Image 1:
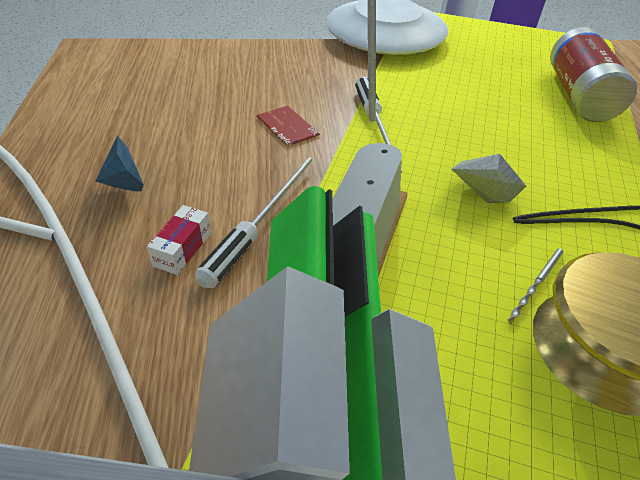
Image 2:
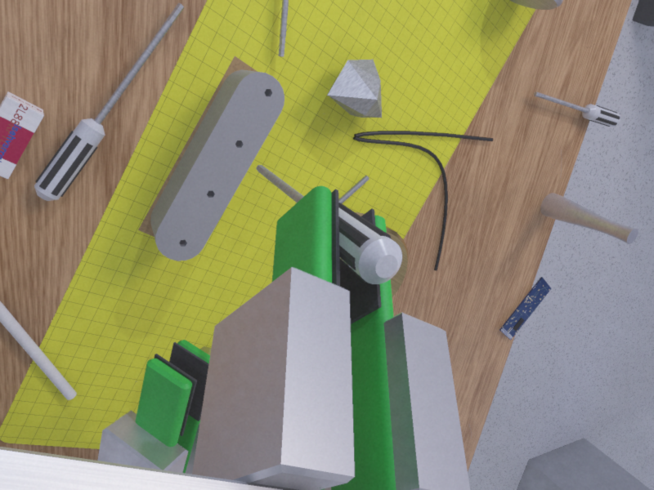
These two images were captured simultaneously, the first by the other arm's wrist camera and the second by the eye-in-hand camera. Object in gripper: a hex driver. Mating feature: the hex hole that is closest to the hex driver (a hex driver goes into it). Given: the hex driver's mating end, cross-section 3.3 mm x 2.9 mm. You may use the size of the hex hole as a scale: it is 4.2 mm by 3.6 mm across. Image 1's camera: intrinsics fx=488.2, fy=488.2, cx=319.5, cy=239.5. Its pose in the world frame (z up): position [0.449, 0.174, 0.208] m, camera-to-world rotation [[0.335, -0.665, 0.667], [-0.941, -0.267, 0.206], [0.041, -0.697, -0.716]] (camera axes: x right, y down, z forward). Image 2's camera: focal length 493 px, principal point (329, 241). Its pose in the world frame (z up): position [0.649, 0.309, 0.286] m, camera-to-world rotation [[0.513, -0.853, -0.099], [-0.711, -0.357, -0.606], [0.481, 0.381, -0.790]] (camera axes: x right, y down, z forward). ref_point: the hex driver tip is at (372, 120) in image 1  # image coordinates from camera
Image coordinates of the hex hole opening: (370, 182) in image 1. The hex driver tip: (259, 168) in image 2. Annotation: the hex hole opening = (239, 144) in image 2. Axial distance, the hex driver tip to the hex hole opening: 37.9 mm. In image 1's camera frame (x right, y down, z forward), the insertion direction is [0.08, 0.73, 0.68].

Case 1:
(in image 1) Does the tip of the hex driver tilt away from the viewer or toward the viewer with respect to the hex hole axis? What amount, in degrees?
0°

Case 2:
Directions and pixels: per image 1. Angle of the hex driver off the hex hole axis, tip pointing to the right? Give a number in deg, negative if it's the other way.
0

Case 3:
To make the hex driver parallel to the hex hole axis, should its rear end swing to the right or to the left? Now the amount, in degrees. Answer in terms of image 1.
0°

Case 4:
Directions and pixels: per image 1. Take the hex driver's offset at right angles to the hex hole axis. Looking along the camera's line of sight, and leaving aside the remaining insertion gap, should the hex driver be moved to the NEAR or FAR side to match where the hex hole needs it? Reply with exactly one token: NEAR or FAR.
FAR

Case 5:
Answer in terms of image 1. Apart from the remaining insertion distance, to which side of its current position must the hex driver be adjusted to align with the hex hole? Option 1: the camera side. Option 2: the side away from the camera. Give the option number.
2

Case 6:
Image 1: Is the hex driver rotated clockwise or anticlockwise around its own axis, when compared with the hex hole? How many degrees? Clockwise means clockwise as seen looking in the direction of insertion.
Hard to tell from this view: probably between 21° clockwise and 15° anticlockwise. A closer look or another angle would help.
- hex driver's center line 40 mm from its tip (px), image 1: (371, 30)
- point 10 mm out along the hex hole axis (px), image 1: (370, 166)
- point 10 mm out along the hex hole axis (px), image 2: (244, 147)
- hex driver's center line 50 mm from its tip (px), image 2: (297, 197)
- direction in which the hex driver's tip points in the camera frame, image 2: [-0.39, -0.33, 0.86]
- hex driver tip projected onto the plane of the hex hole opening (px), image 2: (239, 152)
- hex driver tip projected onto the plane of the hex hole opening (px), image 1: (372, 187)
